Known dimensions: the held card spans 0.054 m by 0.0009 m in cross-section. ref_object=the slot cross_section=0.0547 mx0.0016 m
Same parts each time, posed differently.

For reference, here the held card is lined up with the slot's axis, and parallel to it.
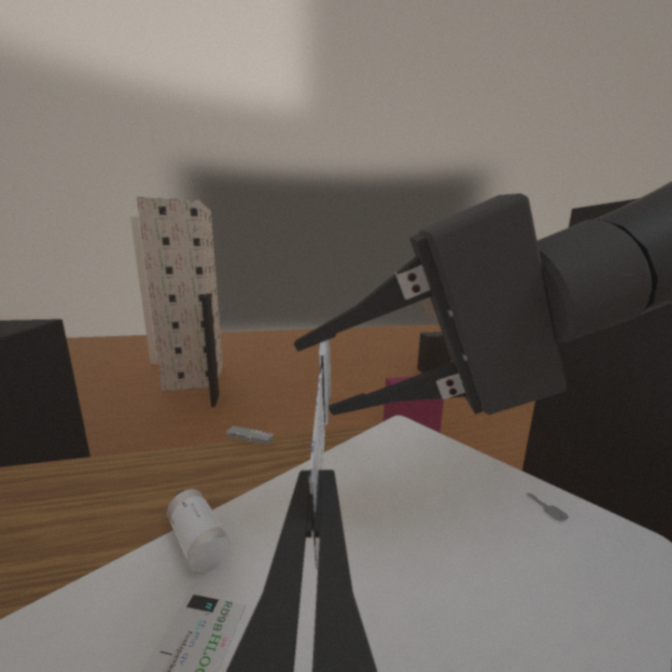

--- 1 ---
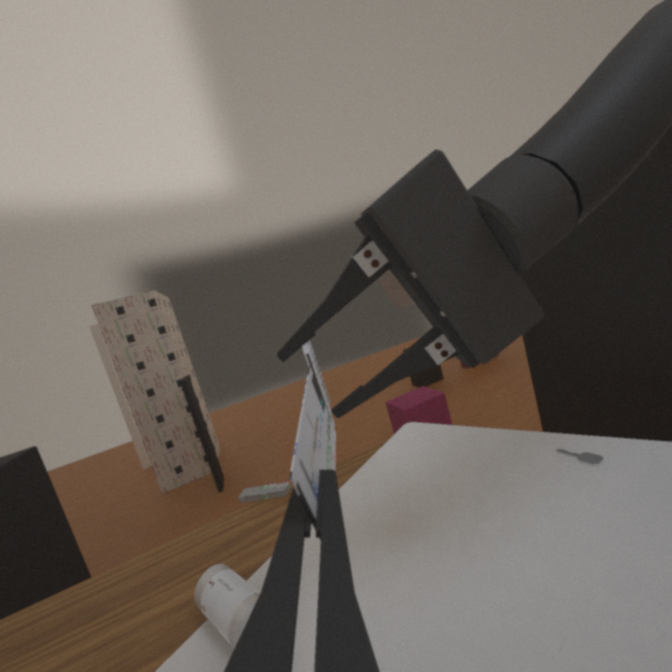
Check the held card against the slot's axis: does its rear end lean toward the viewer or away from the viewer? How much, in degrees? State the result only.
Away, 7°
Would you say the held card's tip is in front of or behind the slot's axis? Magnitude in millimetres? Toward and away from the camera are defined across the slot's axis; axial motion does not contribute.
Behind, 5.0 mm
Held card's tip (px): (323, 400)
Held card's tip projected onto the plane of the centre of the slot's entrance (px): (322, 397)

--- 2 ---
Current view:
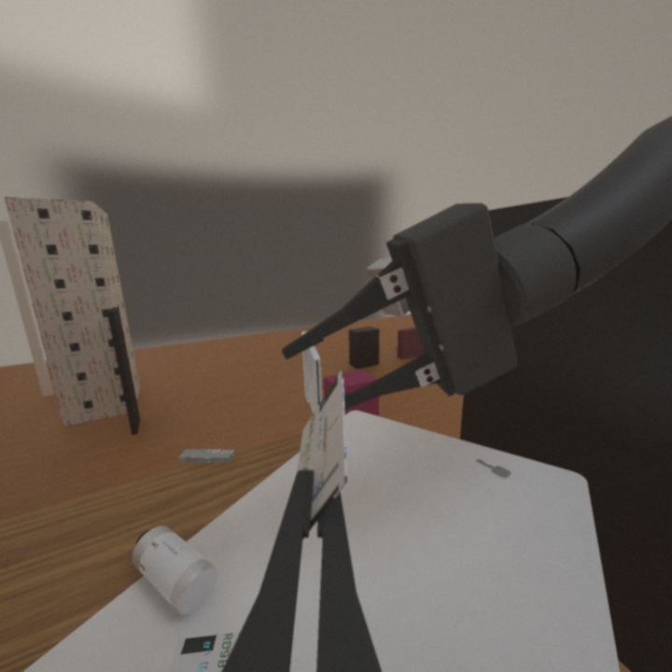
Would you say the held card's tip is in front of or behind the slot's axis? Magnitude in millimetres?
In front, 4.2 mm
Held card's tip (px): (322, 400)
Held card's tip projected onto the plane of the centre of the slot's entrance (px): (318, 390)

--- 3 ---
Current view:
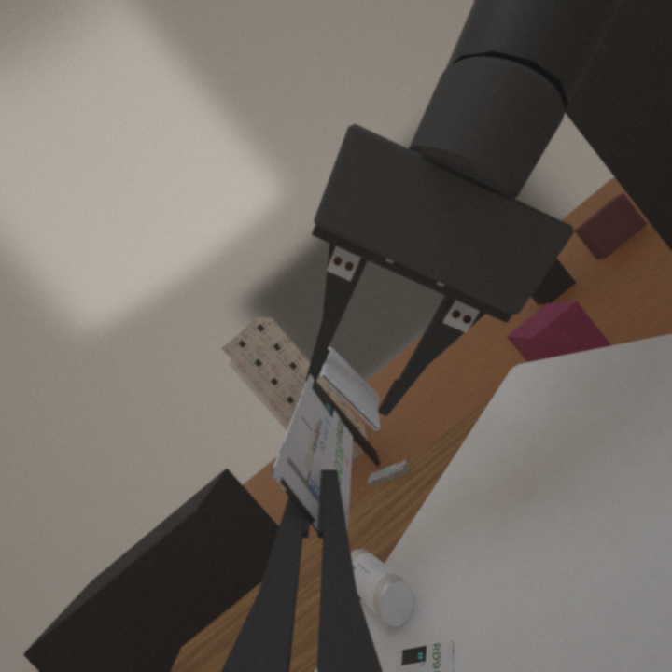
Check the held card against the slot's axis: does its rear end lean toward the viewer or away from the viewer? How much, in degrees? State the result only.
Away, 1°
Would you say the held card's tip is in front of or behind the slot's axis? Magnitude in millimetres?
In front, 1.7 mm
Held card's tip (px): (331, 406)
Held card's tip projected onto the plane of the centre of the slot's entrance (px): (332, 398)

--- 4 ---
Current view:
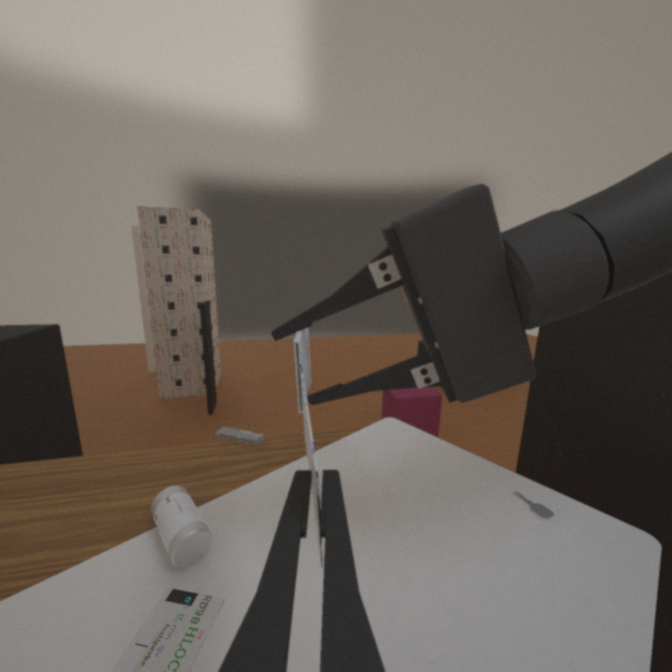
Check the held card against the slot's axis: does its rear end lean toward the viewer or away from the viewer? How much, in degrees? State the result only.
Away, 1°
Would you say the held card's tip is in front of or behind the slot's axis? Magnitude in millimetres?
Behind, 3.7 mm
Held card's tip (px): (302, 400)
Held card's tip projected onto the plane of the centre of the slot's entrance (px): (305, 384)

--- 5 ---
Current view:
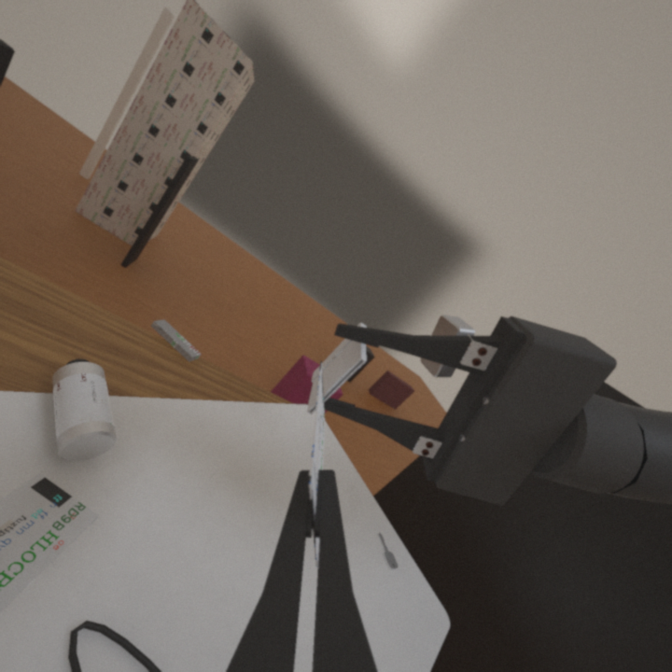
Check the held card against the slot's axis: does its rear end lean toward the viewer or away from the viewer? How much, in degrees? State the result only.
Toward, 1°
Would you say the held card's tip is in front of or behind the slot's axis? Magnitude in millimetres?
Behind, 6.9 mm
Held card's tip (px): (322, 396)
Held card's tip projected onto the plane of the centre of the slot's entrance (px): (323, 394)

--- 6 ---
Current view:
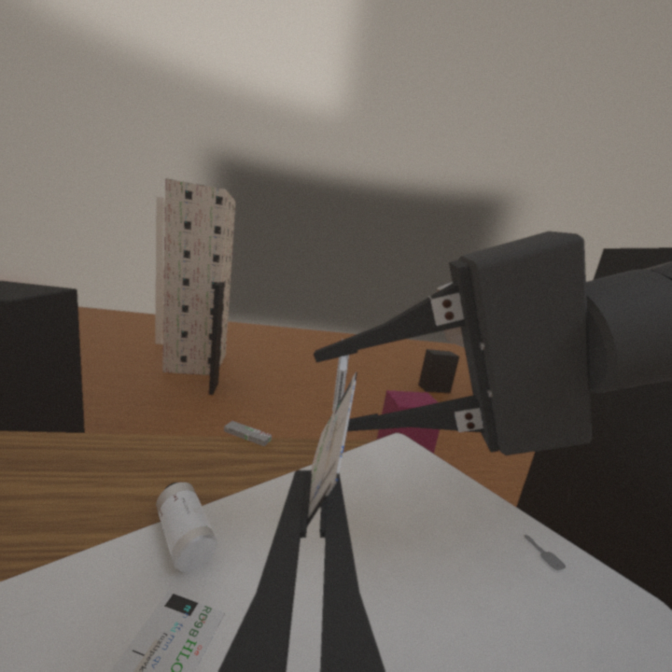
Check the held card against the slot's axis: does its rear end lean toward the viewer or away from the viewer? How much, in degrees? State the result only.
Toward, 1°
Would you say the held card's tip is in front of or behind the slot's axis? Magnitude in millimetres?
In front, 3.6 mm
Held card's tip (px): (338, 404)
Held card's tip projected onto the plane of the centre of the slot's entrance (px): (338, 402)

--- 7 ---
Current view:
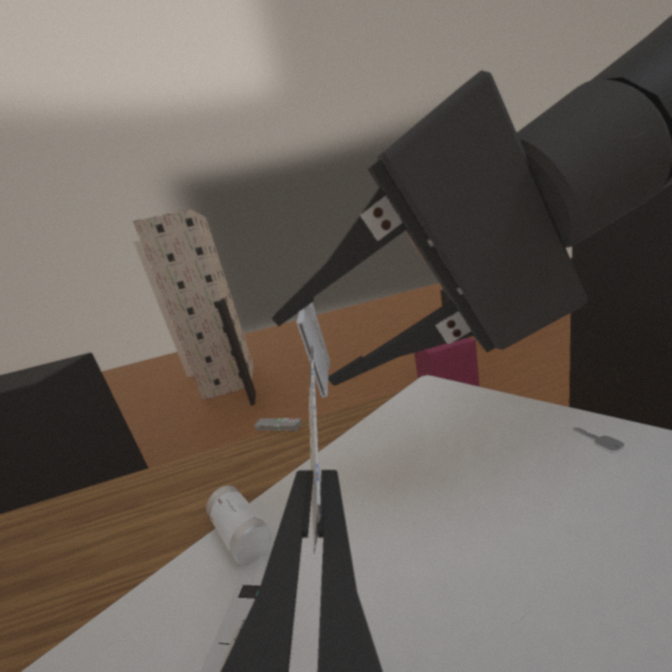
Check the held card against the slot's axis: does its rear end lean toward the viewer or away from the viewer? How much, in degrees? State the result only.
Away, 15°
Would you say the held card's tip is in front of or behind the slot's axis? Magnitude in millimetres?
Behind, 6.0 mm
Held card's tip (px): (310, 376)
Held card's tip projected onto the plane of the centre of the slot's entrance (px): (311, 369)
